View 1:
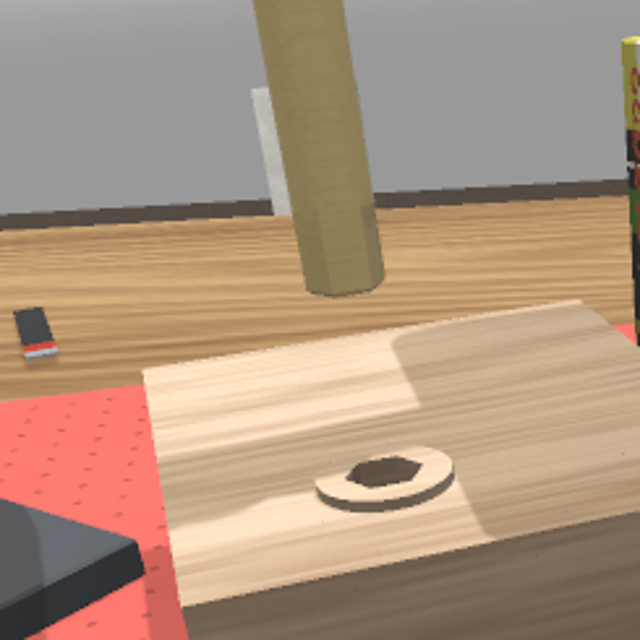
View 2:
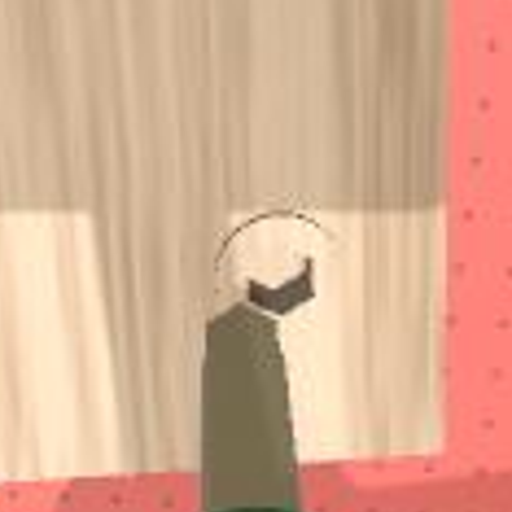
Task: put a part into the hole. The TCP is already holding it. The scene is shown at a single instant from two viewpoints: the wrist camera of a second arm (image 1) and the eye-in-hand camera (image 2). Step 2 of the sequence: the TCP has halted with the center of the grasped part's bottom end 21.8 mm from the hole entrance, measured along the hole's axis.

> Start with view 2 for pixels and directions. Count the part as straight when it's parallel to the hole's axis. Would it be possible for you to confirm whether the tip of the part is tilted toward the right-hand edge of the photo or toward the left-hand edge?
It is tilted toward the right-hand edge.

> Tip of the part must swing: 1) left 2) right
1

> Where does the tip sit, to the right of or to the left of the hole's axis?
left
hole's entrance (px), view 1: (384, 471)
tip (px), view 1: (347, 288)
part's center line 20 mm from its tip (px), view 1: (317, 115)
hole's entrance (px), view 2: (280, 280)
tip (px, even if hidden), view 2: (242, 339)
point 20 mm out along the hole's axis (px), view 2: (294, 330)
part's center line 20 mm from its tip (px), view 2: (245, 400)
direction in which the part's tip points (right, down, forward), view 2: [-0.01, -0.46, 0.89]
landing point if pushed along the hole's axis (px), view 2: (230, 283)
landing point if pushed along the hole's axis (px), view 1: (374, 453)

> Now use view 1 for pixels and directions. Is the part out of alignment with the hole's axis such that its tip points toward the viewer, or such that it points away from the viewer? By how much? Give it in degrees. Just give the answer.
3° toward
